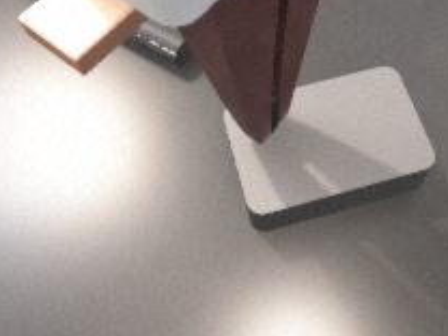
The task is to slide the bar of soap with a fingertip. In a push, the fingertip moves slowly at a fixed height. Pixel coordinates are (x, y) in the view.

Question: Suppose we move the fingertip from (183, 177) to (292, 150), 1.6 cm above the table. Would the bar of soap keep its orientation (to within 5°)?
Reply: Yes
